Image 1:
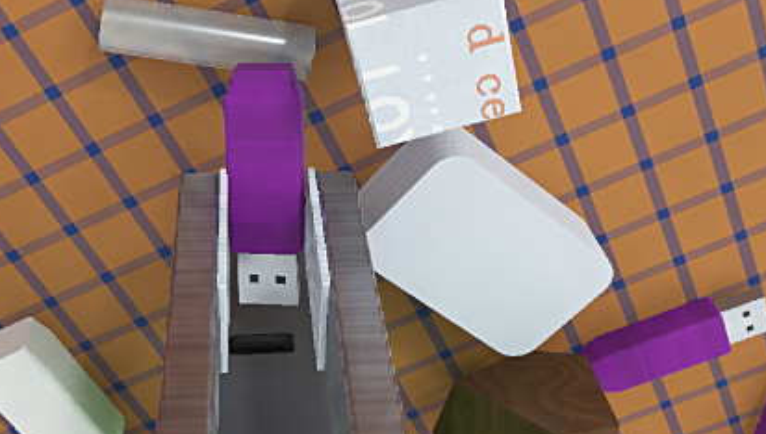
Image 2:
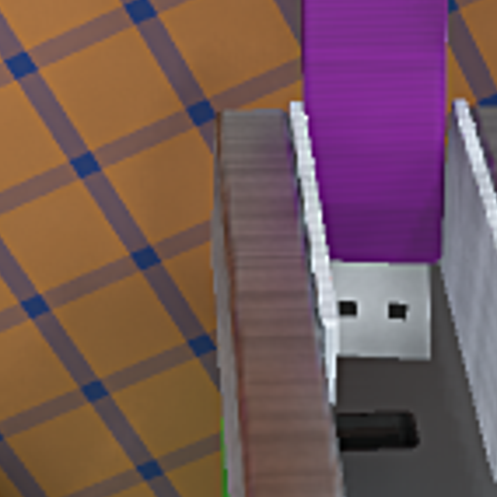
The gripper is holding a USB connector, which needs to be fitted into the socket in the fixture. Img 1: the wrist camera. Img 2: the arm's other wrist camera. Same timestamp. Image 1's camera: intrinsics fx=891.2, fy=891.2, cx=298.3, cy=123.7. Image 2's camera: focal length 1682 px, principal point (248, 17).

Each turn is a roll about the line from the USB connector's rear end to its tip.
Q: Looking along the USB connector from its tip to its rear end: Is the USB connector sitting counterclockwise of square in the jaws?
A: Yes
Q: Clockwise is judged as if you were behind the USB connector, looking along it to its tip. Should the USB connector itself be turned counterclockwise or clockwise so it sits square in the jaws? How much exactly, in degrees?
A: Counterclockwise, 11°
